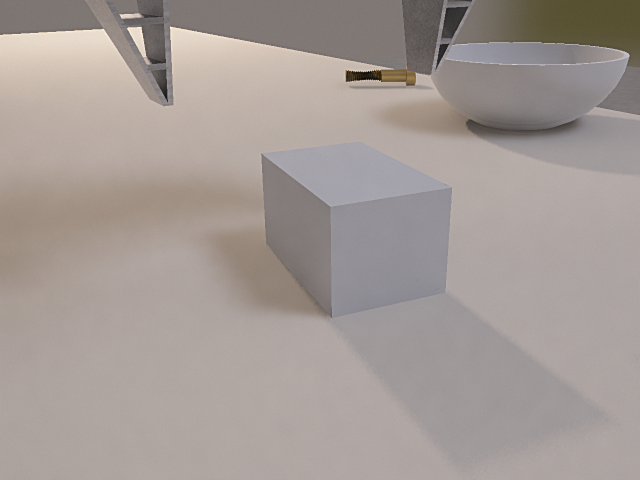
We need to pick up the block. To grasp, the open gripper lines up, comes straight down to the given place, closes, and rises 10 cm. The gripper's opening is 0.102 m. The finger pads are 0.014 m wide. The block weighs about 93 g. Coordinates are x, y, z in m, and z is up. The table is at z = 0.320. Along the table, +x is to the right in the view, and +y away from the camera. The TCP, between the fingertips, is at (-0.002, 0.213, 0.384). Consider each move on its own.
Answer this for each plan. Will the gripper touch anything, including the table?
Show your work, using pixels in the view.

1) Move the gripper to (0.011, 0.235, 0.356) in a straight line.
Path of the gripper's tip: (305, 85) to (339, 145)
Height above the table: 0.064 m to 0.036 m
Nothing is in the way.
Answer: No.

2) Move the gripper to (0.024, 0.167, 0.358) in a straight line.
Path of the gripper's tip: (305, 85) to (390, 195)
Height above the table: 0.064 m to 0.038 m
Nothing is in the way.
Answer: No.

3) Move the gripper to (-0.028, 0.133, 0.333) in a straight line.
Path of the gripper's tip: (305, 85) to (207, 328)
Height above the table: 0.064 m to 0.013 m
After 0.052 m, a finger hits the block at (388, 164).
Answer: Yes.
